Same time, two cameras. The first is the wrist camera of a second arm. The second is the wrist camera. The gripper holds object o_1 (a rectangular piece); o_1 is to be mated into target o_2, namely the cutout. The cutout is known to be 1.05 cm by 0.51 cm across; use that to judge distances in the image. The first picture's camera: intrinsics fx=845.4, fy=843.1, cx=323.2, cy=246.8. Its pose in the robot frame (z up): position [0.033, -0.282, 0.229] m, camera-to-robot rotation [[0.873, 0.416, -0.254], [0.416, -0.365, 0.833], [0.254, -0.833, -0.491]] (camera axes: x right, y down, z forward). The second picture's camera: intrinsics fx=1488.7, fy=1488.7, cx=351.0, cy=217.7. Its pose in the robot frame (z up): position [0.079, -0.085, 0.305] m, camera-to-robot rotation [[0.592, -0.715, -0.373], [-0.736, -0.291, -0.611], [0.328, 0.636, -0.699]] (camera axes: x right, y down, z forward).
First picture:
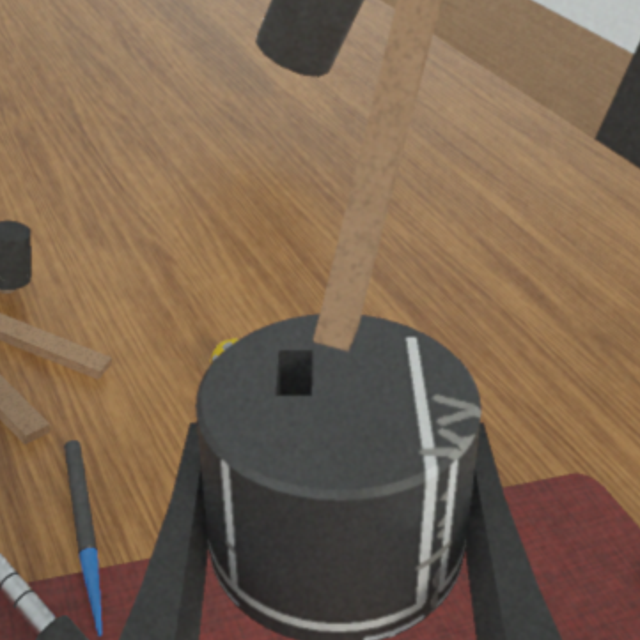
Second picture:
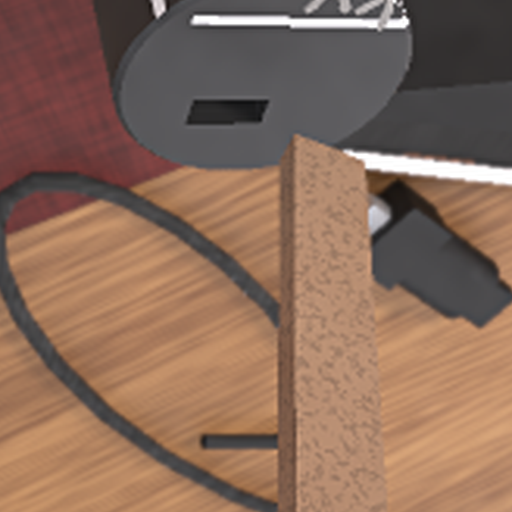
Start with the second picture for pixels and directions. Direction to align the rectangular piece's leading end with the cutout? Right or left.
left
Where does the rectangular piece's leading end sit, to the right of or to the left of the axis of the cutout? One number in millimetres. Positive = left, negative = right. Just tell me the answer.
-10
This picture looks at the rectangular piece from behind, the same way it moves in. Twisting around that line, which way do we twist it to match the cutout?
Counterclockwise.
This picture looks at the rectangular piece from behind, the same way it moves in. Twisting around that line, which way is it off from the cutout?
Clockwise.
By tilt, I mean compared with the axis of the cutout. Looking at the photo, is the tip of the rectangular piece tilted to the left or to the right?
To the right.
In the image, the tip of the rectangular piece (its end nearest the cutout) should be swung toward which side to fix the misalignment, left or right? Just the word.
left
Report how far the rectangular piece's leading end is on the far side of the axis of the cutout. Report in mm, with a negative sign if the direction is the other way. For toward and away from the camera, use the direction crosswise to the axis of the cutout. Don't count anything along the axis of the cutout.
-2
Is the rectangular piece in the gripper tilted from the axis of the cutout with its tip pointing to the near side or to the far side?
far side
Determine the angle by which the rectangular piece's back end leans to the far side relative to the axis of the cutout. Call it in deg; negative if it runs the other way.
-19
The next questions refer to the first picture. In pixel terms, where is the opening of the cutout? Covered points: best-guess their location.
(295, 372)
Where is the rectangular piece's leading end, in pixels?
(336, 334)
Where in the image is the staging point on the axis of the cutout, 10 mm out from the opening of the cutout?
(293, 314)
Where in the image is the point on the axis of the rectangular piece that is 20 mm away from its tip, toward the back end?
(374, 184)
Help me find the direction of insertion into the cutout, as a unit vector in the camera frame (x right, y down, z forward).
[0.00, 0.87, 0.49]
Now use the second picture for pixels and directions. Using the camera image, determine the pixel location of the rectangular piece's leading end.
(322, 159)
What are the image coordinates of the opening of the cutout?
(227, 111)
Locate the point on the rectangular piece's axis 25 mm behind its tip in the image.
(326, 291)
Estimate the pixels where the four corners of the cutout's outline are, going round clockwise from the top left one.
(193, 99), (269, 99), (260, 123), (185, 124)
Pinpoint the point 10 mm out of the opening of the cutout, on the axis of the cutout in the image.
(243, 172)
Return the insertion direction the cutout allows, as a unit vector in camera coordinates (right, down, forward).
[-0.25, -0.81, 0.53]
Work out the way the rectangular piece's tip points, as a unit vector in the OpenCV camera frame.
[-0.03, -0.63, 0.78]
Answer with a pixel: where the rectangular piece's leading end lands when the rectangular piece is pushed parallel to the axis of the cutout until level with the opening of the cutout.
(299, 83)
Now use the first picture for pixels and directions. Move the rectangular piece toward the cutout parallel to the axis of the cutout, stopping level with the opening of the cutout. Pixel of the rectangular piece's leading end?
(335, 411)
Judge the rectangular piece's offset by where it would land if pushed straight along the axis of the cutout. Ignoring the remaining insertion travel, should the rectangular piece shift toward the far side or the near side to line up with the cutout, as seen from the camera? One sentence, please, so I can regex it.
It should shift toward the far side.
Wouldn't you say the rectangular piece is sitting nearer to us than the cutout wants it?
Yes
